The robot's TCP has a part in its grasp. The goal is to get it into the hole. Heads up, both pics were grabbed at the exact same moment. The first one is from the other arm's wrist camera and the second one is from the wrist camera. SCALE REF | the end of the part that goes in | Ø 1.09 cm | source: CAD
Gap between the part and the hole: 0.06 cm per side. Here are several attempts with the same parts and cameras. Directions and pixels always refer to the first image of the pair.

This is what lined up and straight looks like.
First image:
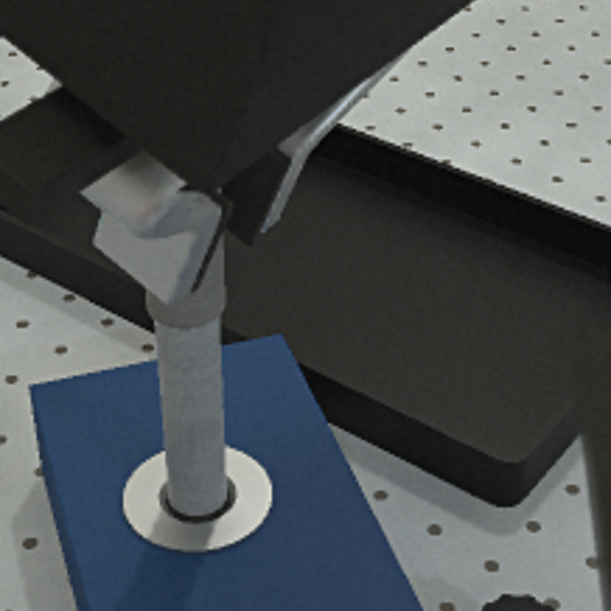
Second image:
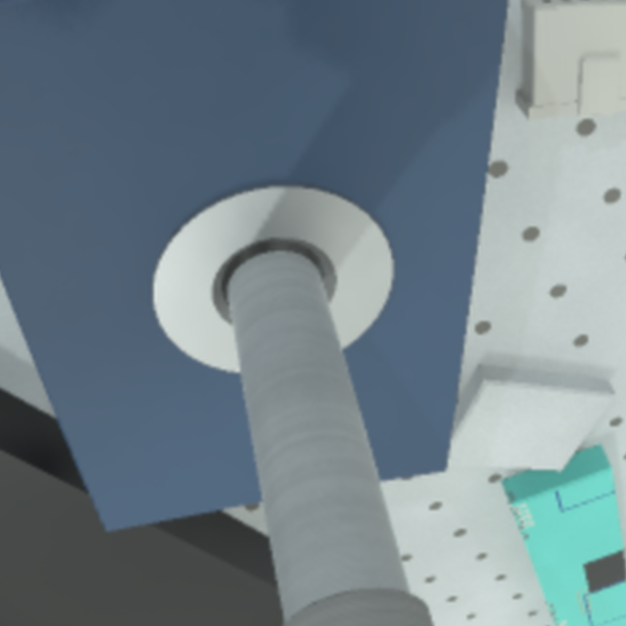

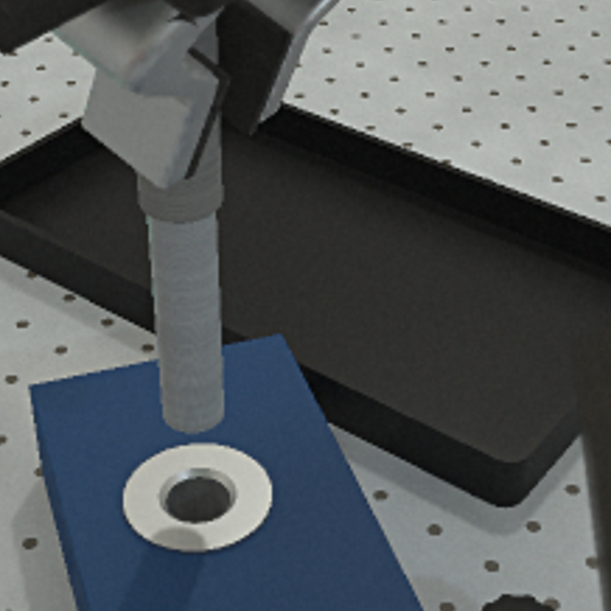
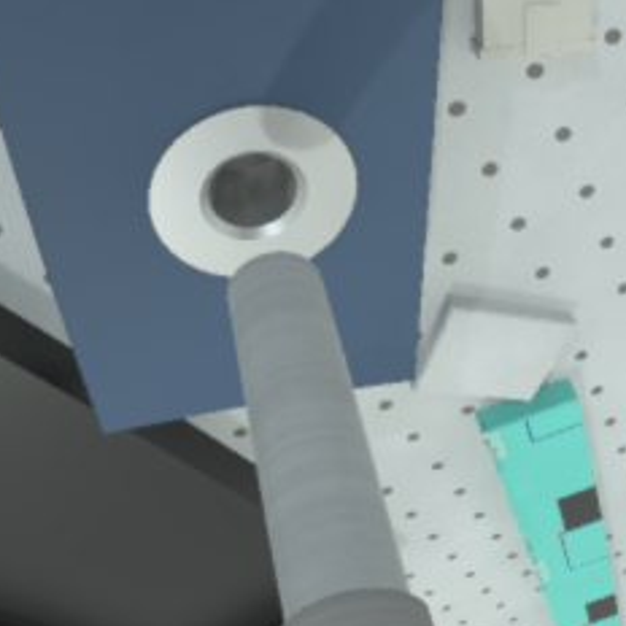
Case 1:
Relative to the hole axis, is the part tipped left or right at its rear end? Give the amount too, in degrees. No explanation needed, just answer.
0°

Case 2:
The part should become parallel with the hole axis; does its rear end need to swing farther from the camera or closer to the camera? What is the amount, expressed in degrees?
0°

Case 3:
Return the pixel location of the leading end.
(193, 411)

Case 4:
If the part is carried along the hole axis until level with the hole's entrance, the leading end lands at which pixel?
(198, 496)

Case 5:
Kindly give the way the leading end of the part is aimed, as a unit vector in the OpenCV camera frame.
[-0.02, 0.80, 0.60]

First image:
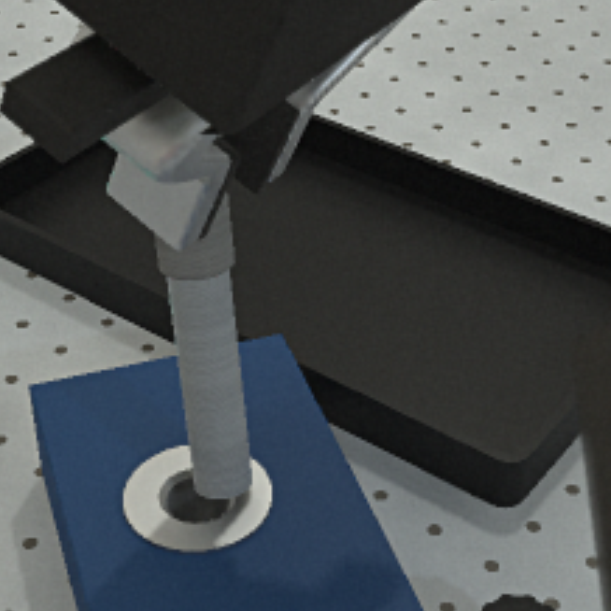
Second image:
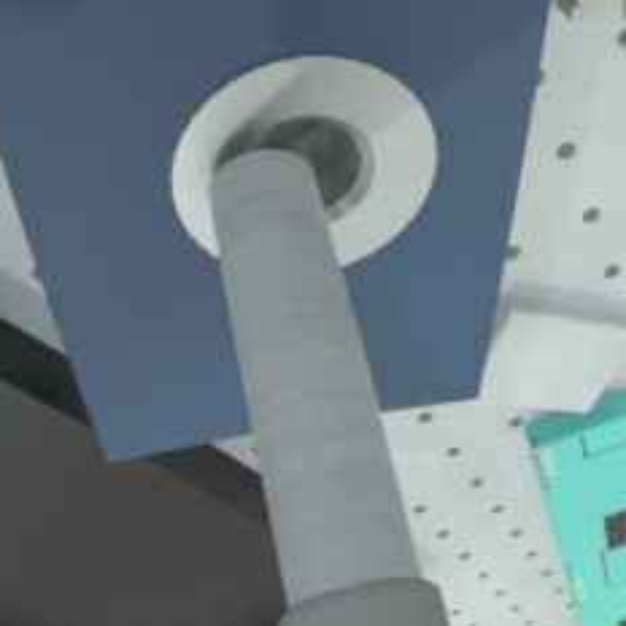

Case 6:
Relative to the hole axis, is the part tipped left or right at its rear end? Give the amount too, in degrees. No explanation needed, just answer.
left, 4°

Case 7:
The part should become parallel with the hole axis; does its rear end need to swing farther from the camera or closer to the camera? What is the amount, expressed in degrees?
closer, 13°

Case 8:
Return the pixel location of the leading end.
(223, 482)

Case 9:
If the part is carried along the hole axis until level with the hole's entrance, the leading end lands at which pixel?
(224, 490)

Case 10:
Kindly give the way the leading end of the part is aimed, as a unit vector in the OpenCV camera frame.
[0.07, 0.91, 0.42]

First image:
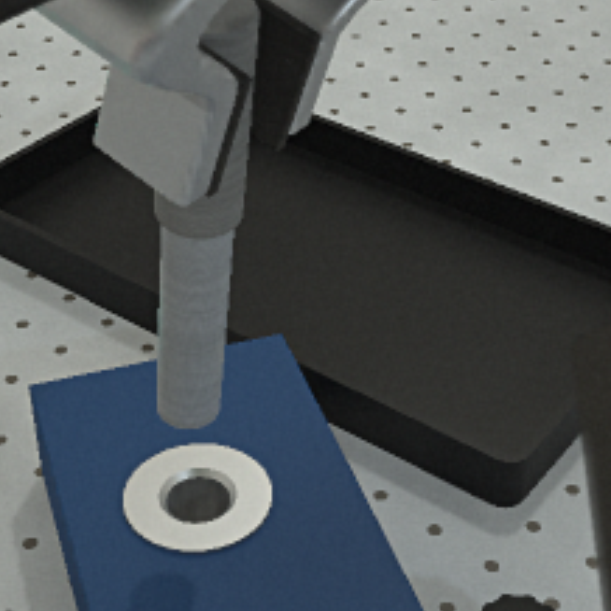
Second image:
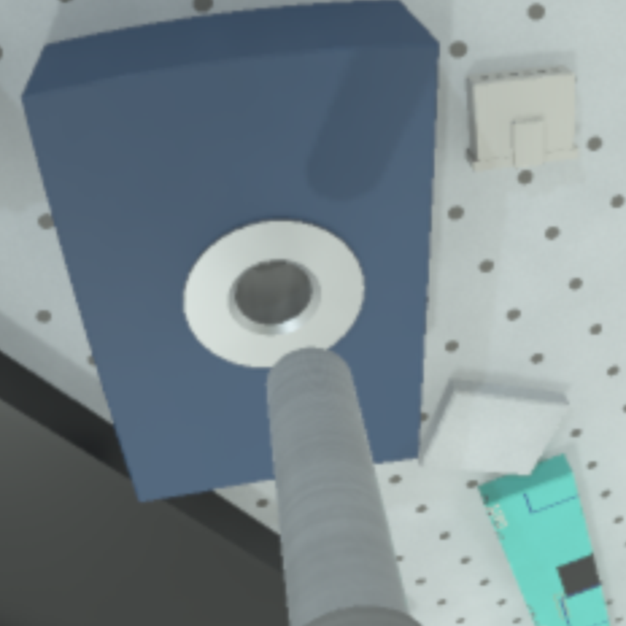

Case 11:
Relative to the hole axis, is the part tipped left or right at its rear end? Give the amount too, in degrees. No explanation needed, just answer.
right, 4°

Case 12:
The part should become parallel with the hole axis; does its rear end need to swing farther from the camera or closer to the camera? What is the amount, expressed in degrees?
farther, 8°

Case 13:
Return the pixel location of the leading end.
(188, 404)

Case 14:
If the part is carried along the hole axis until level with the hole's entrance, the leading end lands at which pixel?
(195, 515)

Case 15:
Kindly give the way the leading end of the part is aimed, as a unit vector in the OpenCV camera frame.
[-0.11, 0.70, 0.70]
